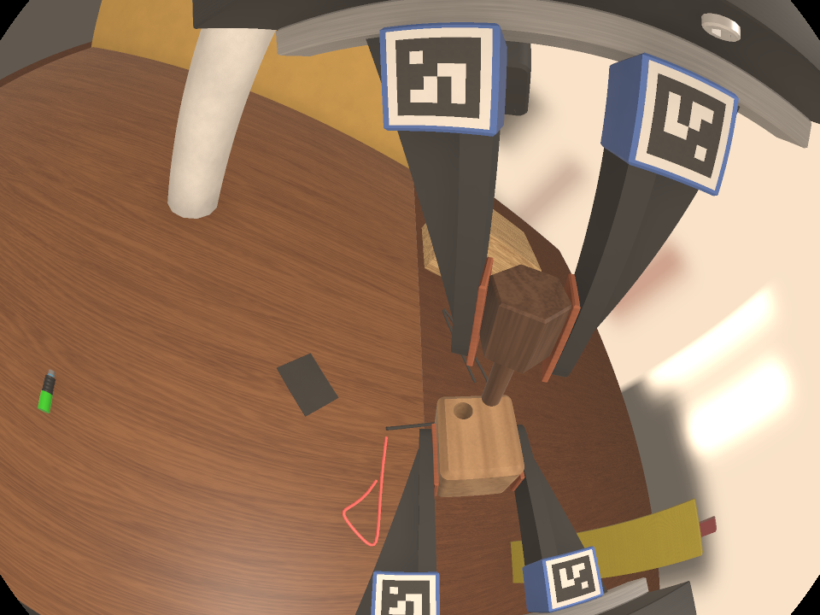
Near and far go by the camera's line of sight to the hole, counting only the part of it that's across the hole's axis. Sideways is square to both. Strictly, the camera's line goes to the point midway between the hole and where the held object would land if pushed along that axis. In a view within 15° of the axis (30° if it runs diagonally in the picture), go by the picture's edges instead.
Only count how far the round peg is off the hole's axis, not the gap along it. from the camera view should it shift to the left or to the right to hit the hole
to the left
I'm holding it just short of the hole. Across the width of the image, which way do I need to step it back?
To the left.
